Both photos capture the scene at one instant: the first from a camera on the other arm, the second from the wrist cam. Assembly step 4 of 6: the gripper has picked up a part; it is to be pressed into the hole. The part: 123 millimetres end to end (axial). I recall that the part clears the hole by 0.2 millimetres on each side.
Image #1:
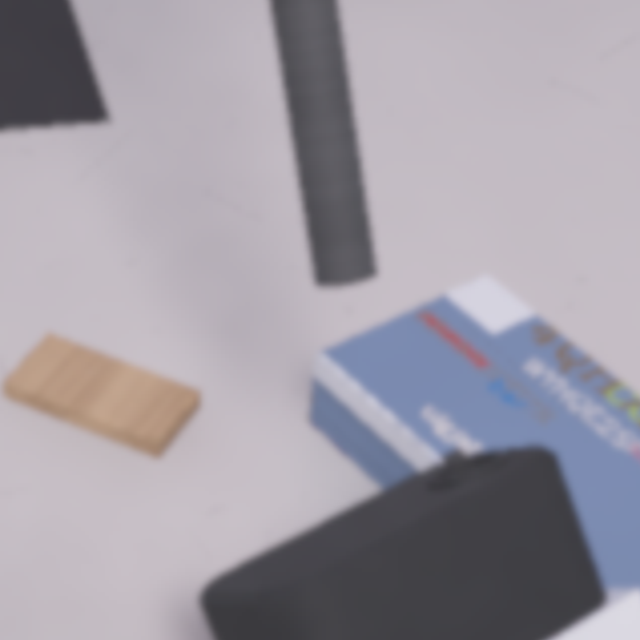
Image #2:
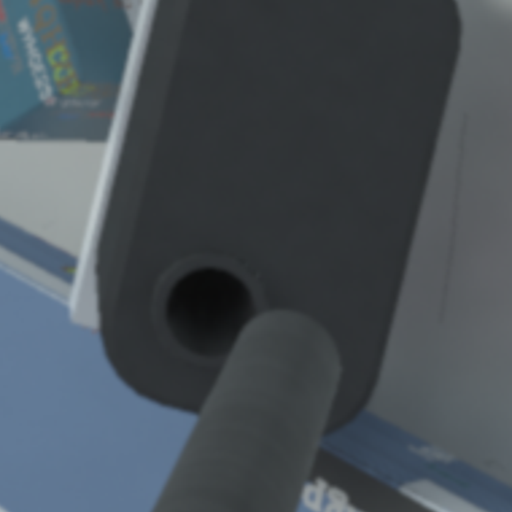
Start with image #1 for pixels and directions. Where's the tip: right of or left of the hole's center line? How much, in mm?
left, 8 mm
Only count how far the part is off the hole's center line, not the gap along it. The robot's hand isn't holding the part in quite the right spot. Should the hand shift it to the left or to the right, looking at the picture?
It should shift it to the right.
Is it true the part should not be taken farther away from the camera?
No
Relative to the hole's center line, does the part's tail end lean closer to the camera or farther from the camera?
closer
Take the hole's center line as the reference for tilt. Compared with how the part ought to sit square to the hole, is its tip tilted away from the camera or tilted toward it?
Away from the camera
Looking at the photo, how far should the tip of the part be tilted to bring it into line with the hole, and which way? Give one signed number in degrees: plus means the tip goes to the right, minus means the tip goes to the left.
11.8°
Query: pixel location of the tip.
(346, 278)
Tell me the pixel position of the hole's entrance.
(466, 465)
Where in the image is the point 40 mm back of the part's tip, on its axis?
(309, 38)
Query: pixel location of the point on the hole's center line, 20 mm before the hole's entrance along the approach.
(427, 359)
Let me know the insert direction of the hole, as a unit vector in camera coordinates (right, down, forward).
[0.36, 0.91, 0.19]
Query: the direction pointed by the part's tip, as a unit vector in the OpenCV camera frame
[0.17, 0.91, 0.37]
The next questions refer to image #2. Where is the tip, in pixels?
(287, 361)
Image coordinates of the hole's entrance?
(210, 311)
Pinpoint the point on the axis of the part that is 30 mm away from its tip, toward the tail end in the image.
(241, 474)
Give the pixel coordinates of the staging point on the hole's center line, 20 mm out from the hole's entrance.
(225, 365)
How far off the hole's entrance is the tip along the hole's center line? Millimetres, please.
38 mm
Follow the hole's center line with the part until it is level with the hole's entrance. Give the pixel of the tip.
(248, 259)
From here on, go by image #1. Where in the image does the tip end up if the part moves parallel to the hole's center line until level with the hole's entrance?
(423, 483)
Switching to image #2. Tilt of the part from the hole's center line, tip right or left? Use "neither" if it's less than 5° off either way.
right
